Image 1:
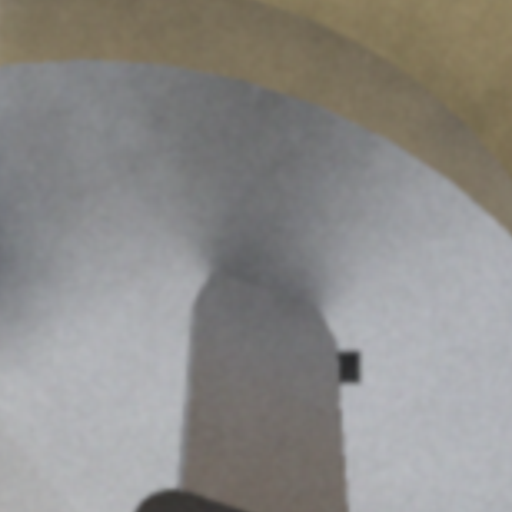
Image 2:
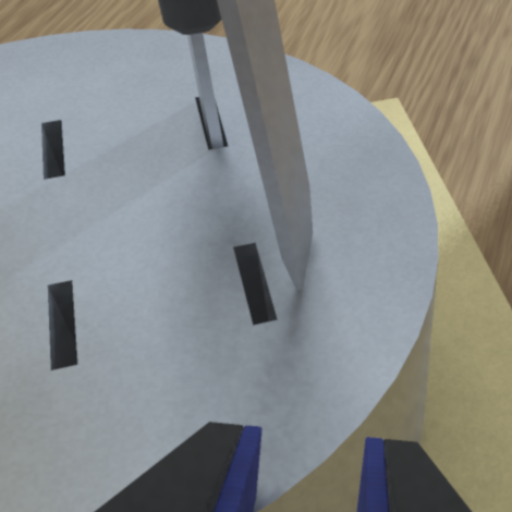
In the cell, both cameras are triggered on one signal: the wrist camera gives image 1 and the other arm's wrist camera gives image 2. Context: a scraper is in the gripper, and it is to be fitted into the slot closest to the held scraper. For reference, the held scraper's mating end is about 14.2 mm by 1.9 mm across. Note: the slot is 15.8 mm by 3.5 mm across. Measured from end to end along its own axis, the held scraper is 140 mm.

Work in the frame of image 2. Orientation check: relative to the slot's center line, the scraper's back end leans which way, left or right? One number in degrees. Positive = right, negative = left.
-5

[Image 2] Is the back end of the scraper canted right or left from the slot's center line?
left

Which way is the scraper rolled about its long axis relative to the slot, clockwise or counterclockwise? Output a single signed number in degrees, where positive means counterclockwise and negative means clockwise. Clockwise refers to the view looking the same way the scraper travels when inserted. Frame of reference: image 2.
-21

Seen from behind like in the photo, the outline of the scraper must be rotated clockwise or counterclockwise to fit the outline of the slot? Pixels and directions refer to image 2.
counterclockwise

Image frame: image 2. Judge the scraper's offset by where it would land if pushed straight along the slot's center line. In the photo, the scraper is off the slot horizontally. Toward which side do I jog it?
The left side

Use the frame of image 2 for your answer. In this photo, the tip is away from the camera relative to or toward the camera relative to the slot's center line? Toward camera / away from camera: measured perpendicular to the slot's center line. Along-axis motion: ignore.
away

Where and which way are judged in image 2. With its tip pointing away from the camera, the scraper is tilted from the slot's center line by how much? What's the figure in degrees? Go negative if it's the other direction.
0

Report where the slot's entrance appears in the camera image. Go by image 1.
(282, 367)

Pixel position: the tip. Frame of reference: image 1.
(264, 293)

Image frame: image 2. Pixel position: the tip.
(304, 260)

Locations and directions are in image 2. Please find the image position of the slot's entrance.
(254, 282)

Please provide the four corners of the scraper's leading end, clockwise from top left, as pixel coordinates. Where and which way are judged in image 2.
(306, 232), (313, 232), (302, 289), (296, 289)

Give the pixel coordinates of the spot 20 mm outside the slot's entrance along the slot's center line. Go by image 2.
(235, 173)

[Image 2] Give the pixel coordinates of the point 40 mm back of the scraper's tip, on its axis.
(250, 7)

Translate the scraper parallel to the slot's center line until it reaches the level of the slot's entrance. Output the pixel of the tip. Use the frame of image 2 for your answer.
(305, 261)

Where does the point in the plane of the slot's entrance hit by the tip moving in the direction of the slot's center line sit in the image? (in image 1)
(264, 292)
